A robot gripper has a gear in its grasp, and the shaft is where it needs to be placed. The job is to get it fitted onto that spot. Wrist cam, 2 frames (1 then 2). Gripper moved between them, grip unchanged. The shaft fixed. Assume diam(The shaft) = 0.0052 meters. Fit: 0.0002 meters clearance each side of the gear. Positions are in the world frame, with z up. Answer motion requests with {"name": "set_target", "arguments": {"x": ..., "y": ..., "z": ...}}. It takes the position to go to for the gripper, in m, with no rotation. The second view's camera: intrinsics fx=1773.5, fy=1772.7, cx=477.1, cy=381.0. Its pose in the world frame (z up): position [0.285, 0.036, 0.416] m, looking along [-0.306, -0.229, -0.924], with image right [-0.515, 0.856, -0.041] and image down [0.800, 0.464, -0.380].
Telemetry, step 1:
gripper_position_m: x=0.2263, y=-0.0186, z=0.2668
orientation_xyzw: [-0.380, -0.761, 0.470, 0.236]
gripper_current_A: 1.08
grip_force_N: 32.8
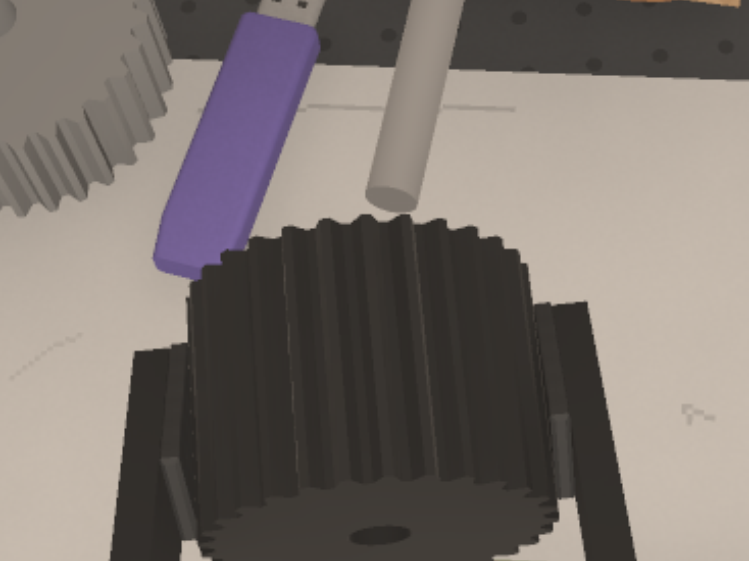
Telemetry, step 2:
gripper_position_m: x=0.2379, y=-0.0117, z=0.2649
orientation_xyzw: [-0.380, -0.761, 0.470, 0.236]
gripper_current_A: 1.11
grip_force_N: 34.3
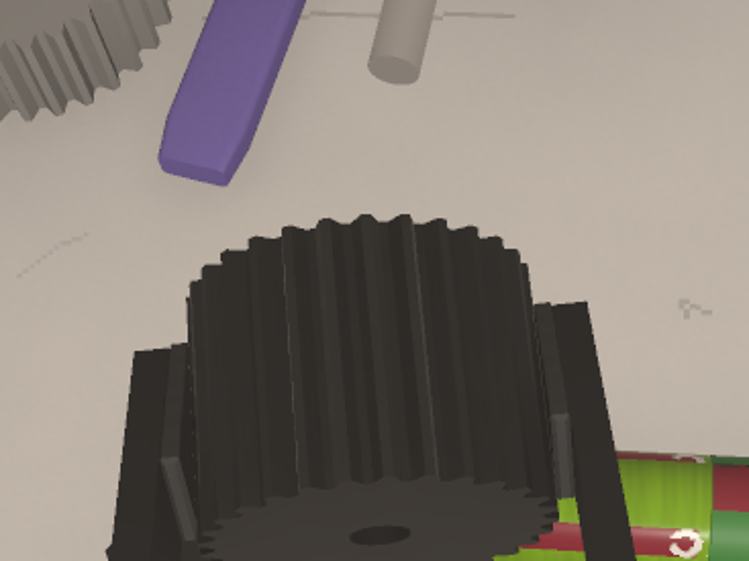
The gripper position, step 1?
x=0.2263, y=-0.0186, z=0.2668
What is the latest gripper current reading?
1.11 A
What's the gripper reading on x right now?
0.2379
